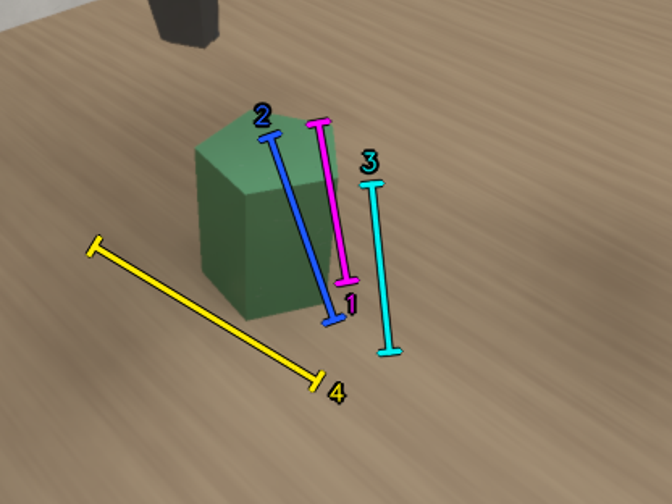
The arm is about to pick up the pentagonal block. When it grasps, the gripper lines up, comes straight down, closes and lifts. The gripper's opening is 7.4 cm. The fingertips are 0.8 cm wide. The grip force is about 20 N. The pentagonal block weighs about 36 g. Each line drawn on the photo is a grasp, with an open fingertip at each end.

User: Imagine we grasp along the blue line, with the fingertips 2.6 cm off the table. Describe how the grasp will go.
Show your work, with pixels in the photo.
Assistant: Open fingertips: (269, 136) and (333, 319)
Way in: clear.
The fingers overlap it by 1.7 cm from their tips.
Width at the pads: 3.0 cm
Once gripped, the pads press on it about 20° from head-on.
Weight: about 36 g
Center of mass: (270, 215), 0.6 cm horizontally from the middle of where it's gripped
The pads can hold that.
Answer: It's held firmly, and lifts cleanly.
